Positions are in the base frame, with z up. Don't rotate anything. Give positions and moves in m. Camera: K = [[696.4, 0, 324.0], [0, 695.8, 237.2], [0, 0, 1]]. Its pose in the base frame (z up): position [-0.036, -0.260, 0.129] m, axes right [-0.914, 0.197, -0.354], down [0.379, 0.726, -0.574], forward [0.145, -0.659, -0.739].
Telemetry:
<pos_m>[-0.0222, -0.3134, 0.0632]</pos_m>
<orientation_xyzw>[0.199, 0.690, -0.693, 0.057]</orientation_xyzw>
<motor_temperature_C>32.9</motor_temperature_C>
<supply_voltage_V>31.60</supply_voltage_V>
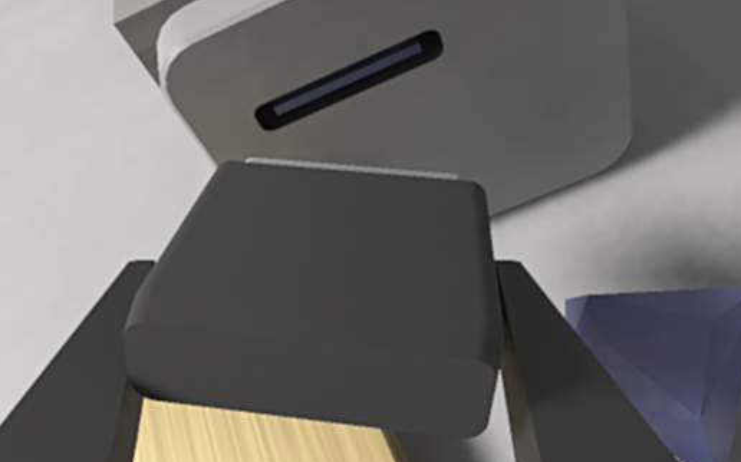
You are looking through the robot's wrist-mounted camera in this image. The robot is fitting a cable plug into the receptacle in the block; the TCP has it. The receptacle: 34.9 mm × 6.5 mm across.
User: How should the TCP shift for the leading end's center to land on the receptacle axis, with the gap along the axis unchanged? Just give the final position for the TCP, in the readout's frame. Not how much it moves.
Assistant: [-0.0269, -0.3134, 0.0634]
